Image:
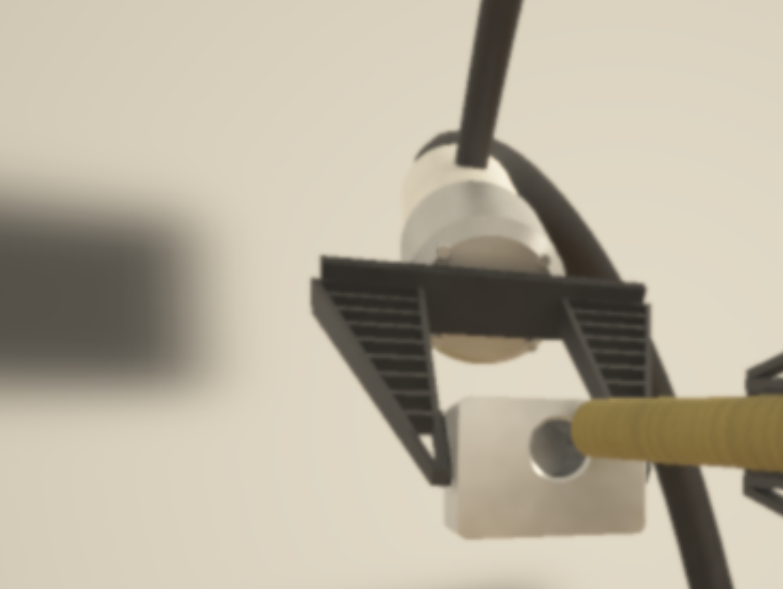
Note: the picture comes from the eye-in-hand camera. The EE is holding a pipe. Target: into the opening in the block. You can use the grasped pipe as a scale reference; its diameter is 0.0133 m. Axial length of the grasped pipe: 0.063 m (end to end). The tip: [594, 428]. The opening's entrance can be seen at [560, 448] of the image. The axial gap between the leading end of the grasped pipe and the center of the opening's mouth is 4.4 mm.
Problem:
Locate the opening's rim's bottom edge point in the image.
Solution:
[564, 477]
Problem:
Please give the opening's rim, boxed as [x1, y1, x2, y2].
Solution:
[531, 419, 588, 477]
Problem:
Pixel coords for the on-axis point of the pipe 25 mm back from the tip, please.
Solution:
[671, 430]
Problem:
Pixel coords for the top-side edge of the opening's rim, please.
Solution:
[556, 419]
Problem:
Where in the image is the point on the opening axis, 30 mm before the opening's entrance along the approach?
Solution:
[601, 444]
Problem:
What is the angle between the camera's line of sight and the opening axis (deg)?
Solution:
15.2
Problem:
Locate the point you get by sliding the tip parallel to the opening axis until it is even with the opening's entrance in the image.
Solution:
[588, 429]
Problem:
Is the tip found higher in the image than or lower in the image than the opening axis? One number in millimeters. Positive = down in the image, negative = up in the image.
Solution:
-3.5
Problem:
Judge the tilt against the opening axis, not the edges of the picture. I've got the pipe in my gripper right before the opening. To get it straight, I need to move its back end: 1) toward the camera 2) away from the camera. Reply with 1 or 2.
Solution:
1
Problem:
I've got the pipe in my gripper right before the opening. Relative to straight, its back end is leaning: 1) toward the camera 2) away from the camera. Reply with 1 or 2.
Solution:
2
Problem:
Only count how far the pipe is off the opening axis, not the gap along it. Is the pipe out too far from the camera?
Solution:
Yes
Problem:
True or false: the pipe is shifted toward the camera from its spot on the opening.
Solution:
False
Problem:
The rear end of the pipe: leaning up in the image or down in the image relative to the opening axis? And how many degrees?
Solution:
6.1 deg down
